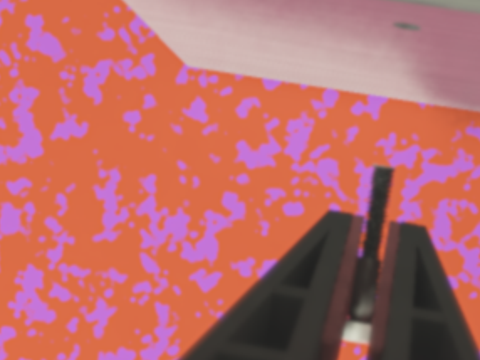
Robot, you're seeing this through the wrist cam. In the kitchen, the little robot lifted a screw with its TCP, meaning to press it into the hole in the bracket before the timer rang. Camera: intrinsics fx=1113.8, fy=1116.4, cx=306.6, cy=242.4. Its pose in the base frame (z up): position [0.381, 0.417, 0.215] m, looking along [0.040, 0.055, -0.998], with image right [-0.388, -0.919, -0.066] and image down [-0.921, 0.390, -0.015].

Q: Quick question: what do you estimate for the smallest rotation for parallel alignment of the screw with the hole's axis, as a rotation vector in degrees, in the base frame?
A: [0, 0, 0]
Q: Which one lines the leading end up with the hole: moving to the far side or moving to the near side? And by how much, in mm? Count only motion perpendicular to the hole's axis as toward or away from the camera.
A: near side, 3.9 mm
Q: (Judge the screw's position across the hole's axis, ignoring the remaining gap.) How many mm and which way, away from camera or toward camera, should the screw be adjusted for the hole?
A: 3.9 mm toward the camera.
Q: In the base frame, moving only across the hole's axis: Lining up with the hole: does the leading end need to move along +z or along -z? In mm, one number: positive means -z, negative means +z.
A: -3.9
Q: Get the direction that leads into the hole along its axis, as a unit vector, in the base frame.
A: [0.85, -0.53, 0.00]
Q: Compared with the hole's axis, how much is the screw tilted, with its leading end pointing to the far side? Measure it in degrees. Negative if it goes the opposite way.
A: 0
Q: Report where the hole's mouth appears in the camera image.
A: (407, 26)
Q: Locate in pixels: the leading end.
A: (384, 166)
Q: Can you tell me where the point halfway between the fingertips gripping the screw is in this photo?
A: (370, 259)
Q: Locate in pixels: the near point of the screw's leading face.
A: (384, 165)
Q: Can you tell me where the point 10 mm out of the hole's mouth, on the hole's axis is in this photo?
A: (392, 113)
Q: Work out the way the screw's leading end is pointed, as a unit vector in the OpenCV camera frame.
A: [0.16, -0.99, 0.00]
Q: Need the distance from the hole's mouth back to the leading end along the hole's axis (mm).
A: 15.8 mm
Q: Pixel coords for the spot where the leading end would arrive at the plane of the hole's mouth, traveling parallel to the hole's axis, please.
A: (406, 33)
